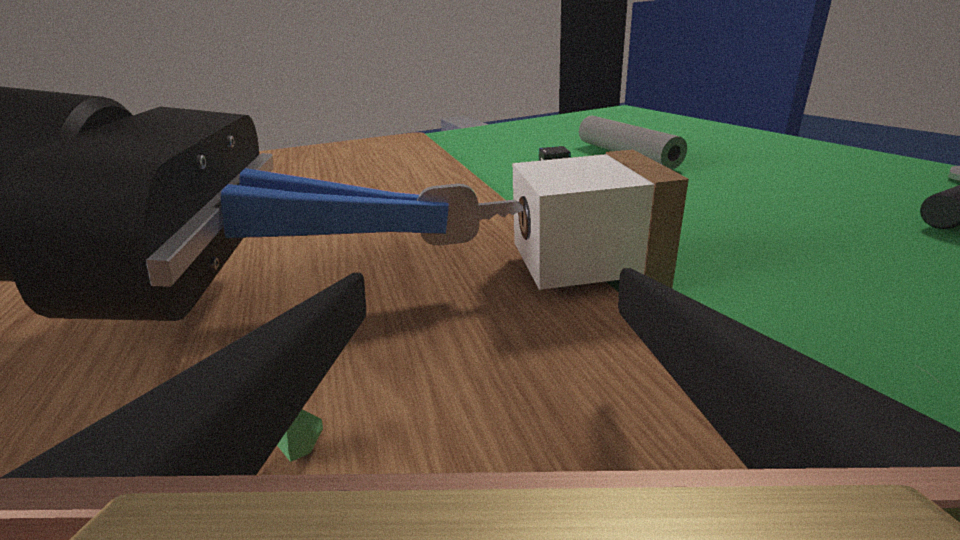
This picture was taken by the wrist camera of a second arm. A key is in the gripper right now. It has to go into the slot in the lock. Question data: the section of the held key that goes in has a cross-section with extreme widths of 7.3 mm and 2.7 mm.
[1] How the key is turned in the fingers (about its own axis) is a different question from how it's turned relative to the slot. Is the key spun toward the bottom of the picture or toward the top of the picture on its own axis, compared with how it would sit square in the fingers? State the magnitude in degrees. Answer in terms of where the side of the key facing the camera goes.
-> Hard to tell from this view: probably between 23.0 degrees up and 6.0 degrees down. I'd look again from closer, or from another side.

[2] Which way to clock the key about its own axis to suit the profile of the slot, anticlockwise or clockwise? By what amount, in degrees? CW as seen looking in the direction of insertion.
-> Can't tell exactly from this view: probably between 10.0 degrees clockwise and 19.0 degrees anticlockwise. A closer look or another angle would help.

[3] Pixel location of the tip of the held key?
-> (522, 207)

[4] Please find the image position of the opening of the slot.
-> (522, 218)

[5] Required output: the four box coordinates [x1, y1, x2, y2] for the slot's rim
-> [521, 209, 523, 227]

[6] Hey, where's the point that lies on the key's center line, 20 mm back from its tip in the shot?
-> (478, 212)

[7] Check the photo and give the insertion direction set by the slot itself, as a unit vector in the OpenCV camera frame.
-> [0.99, -0.12, 0.11]

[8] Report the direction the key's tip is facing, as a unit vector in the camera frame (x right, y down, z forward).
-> [0.99, -0.12, 0.11]

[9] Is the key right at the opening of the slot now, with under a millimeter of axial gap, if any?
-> yes

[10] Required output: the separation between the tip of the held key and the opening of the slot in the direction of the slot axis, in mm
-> 0.1

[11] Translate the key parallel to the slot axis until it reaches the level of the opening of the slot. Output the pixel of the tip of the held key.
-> (522, 207)

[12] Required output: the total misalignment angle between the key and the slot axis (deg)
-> 0.0
